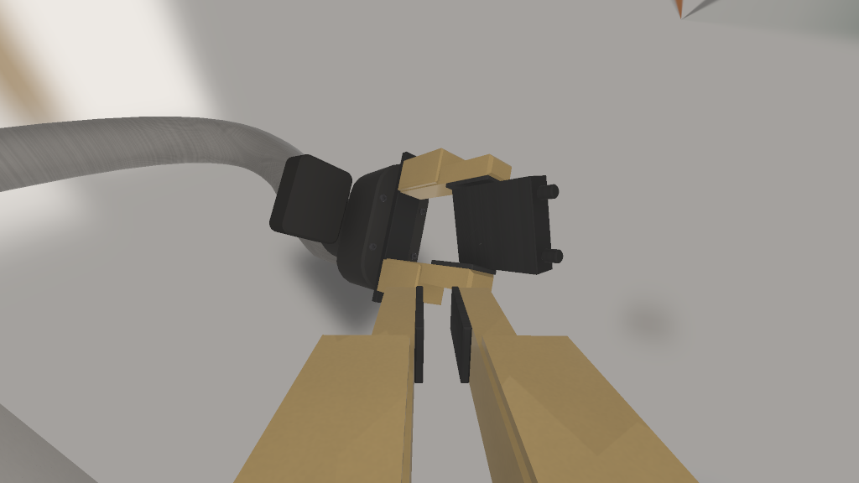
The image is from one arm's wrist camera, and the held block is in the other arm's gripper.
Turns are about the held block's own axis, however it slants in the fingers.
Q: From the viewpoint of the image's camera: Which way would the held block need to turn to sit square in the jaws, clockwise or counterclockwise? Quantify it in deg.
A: clockwise, 21°
